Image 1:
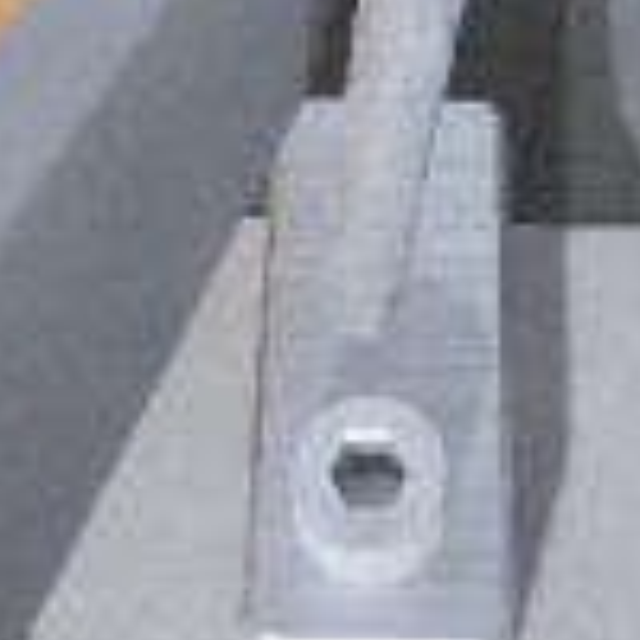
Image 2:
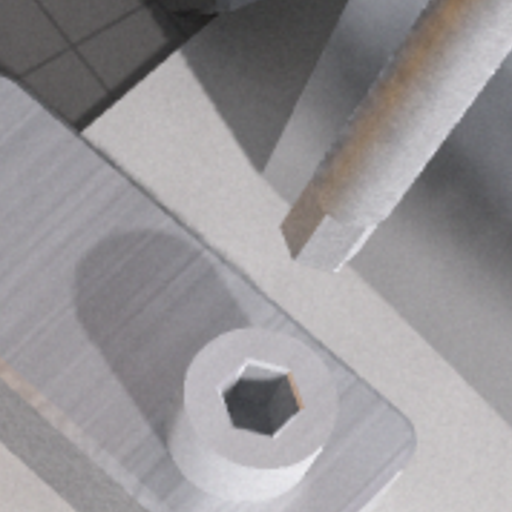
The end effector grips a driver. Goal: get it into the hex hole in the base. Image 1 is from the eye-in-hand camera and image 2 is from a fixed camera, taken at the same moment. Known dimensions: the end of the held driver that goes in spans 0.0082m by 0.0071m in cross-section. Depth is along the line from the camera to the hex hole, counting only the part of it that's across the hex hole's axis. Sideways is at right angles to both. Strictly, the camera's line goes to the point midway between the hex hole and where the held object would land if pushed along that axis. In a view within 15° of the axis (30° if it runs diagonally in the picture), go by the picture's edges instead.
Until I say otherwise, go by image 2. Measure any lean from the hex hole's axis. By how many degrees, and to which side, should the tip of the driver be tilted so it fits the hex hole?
3° to the right
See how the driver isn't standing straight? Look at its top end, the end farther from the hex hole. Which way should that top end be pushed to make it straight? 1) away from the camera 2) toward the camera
2
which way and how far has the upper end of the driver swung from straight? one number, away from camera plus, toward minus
+5°
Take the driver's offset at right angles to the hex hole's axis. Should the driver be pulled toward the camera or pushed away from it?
pulled
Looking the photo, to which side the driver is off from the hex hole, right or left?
Left
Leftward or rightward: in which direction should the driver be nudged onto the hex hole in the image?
Rightward
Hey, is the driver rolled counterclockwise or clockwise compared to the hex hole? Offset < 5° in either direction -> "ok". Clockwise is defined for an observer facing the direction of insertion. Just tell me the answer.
ok
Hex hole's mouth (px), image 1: (368, 472)
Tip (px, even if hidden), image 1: (358, 303)
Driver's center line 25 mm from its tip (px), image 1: (378, 189)
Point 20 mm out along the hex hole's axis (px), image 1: (362, 394)
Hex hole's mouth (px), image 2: (260, 398)
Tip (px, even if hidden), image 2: (317, 240)
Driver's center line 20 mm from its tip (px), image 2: (391, 135)
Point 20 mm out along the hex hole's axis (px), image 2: (305, 321)
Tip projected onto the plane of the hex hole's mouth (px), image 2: (239, 379)
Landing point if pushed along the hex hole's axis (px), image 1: (368, 443)
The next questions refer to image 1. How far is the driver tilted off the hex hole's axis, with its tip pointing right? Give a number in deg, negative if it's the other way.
-6
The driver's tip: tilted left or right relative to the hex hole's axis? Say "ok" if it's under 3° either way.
Left
